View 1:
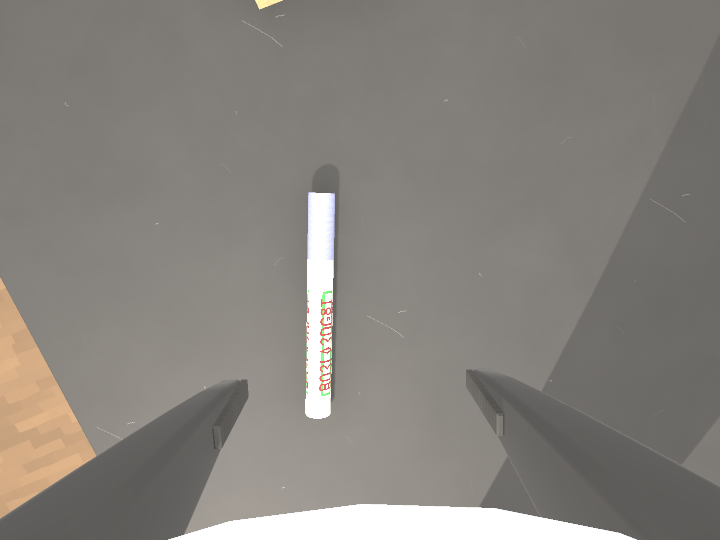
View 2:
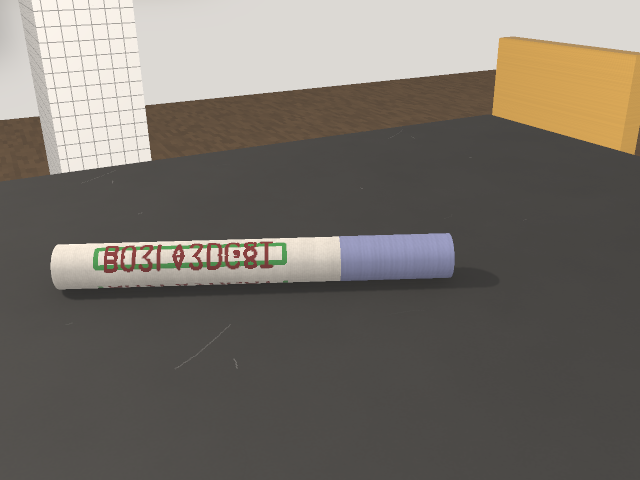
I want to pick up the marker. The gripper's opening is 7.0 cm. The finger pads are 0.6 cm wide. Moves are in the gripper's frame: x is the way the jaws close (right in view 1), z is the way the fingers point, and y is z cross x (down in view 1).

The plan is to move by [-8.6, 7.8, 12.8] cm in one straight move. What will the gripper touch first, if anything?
Nothing

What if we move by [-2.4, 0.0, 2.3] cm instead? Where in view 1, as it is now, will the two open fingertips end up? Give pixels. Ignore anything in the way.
[195, 367] and [384, 358]

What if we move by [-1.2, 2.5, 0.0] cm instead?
[215, 461] and [428, 451]
